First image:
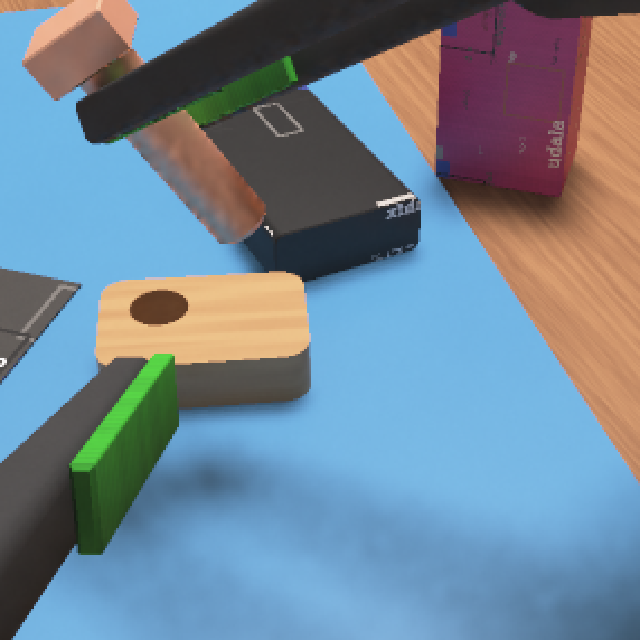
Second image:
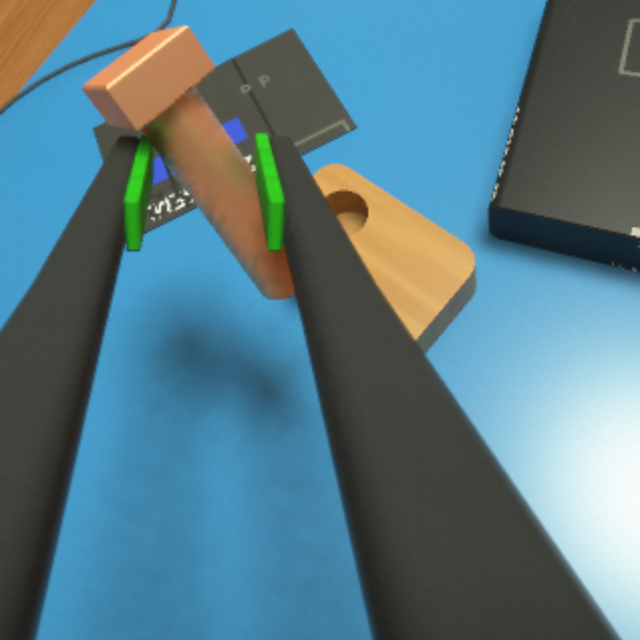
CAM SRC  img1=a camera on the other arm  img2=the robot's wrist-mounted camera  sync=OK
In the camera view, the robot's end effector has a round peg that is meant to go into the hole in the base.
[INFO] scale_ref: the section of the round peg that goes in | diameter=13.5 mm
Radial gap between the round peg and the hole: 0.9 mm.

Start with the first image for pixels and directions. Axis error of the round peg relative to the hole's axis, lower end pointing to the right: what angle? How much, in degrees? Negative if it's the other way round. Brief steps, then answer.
Lower end at [245, 227]
50 mm back along its center line: [95, 54]
If it were straight, that would be at [231, 21]
The difference has a component of 139.2 px to the left
At about 5.04 px/mm, that's 139.2 / 5.04 = 27.6 mm
Its top leans asin(27.6 / 50) = 34° that way, so its lower end points to the right
Answer: 34
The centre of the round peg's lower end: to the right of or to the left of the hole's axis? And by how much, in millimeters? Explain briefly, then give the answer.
Lower end at [245, 227], hole at [159, 307]
Gap along the axis ≈ 46.2 mm
Pushed straight in, it lands at [256, 381]
Its miss has a component of 89.4 px to the right
Scale that way ≈ 3.98 px/mm
Offset = 89.4 / 3.98 = 22.5 mm
Answer: 22.5 mm right
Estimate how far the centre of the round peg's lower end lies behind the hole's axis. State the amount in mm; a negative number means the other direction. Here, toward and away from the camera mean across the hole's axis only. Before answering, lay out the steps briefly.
The first image: lower end at [245, 227], hole at [159, 307]
The second image: lower end at [291, 281], hole at [341, 213]
Let g be the gap along the axis, d the offset away from the first image's camera, and s the offset to the right in the first image
s ≈ 22.5 mm
In the first image it looks 15.7 mm out along the axis: 0.8 g + 0.61 d - 0.02 s = 15.7
In the second image it looks -14.9 mm across the axis (right is positive): 0.82 d + 0.57 s = -14.9
Solving: g = 46.0 mm, d = -33.8 mm
Answer: -33.8
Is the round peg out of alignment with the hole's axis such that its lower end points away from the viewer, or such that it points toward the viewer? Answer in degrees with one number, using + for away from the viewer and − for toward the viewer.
-9
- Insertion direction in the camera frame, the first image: [-0.05, 0.78, 0.63]
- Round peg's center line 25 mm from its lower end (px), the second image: [228, 192]
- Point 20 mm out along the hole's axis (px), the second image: [329, 178]
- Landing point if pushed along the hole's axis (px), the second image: [331, 352]
